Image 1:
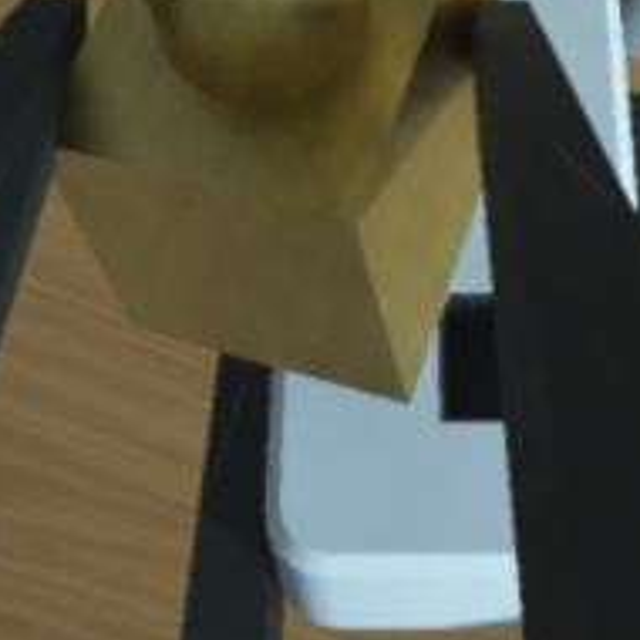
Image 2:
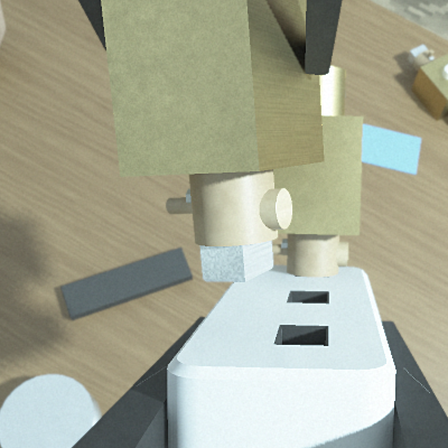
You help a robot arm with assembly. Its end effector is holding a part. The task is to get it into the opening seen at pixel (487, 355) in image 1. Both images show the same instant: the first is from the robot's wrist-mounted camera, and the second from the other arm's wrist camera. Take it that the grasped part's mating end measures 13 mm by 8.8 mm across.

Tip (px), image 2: [239, 274]
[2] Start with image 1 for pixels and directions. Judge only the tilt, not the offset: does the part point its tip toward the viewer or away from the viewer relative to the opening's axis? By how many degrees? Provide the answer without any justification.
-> Away, 1°
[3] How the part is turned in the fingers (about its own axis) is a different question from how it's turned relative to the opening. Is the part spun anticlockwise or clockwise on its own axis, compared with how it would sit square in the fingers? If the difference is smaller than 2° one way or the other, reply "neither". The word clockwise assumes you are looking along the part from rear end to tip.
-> Clockwise
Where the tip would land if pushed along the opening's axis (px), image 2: [239, 333]
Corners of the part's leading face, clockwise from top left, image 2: [205, 281], [234, 268], [271, 268], [245, 282]
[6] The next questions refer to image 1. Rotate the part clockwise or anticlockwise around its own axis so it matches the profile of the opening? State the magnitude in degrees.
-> Anticlockwise, 19°
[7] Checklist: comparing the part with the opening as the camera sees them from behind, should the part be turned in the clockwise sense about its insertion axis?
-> No
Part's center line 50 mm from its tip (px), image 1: [272, 32]
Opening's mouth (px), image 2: [302, 334]
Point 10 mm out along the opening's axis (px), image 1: [486, 311]
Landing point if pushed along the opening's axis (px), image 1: [368, 360]
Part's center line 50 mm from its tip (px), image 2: [218, 7]
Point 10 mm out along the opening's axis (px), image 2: [303, 285]
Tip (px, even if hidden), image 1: [361, 306]
